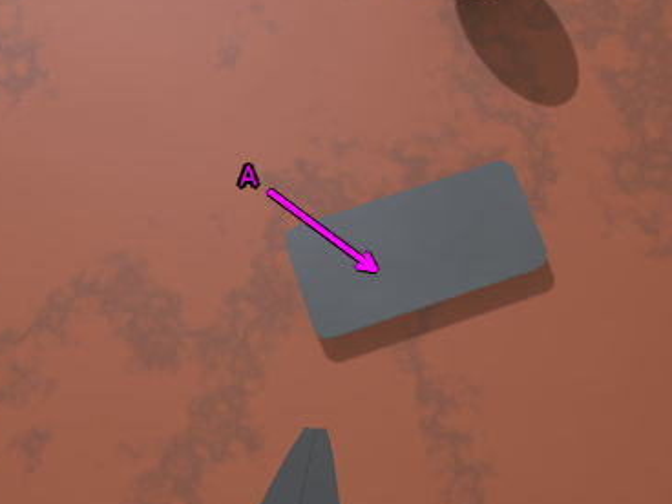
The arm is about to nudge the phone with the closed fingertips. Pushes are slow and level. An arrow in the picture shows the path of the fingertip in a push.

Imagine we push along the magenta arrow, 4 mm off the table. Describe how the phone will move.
It slides, and turns counterclockwise by about 30° (seen from above).
